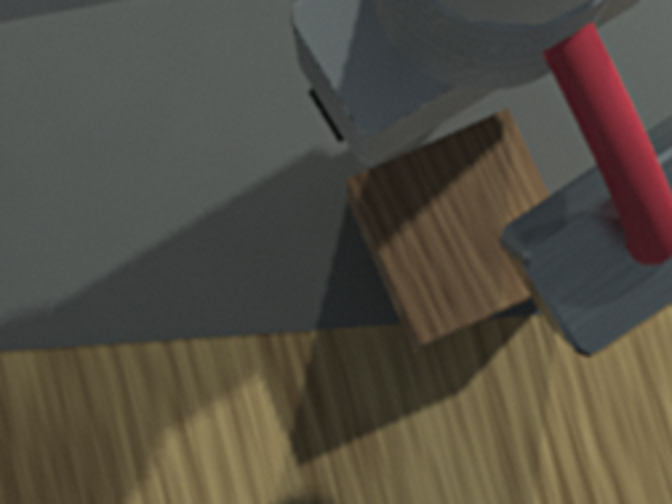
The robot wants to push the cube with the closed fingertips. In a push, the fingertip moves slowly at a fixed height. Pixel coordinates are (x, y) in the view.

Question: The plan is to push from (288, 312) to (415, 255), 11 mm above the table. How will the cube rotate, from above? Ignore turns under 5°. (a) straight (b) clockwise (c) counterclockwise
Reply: a
